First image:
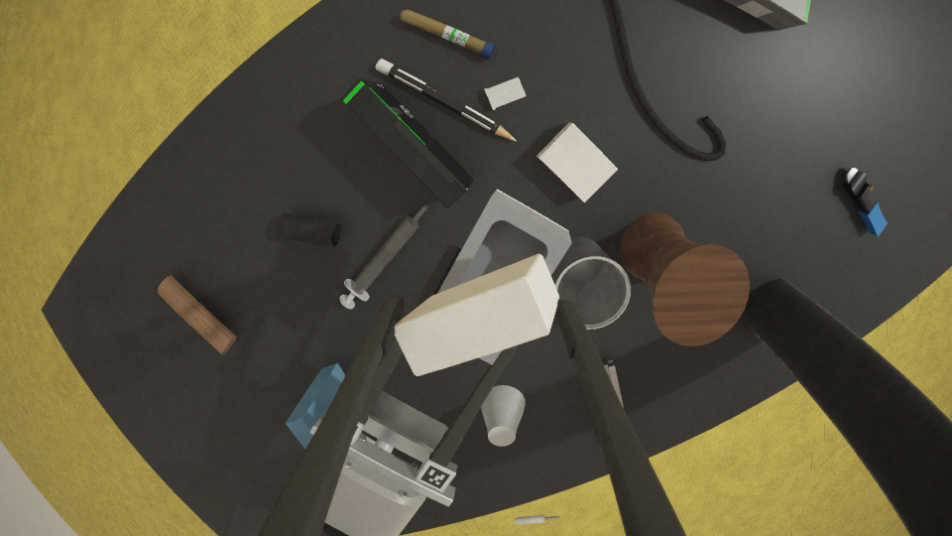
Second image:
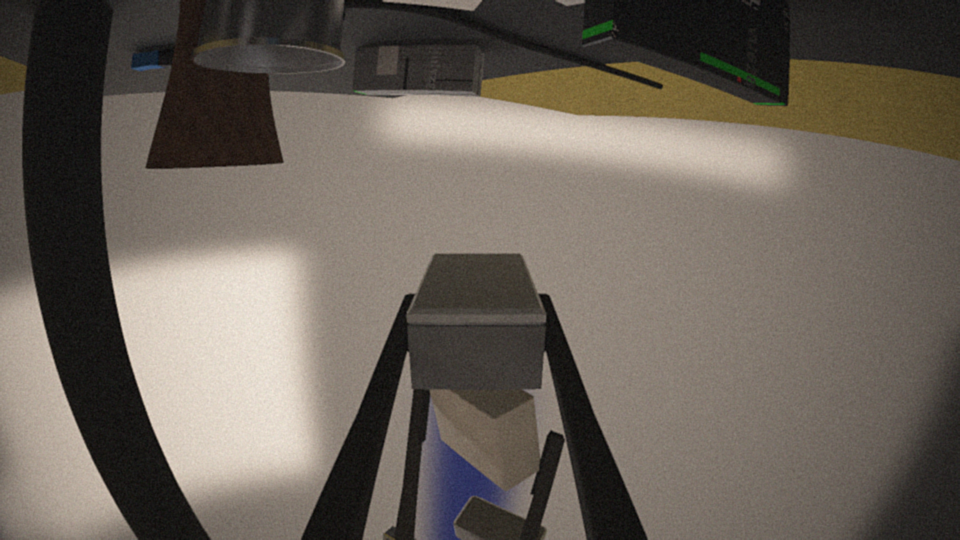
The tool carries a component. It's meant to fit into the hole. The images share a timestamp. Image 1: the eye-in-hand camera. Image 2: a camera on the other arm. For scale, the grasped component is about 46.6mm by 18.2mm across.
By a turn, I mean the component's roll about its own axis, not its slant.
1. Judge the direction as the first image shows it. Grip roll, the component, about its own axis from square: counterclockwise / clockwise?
counterclockwise

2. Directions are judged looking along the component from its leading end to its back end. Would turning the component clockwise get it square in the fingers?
no

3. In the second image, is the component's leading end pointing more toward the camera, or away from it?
toward

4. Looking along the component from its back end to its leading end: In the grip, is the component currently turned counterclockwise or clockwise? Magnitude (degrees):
25° counterclockwise
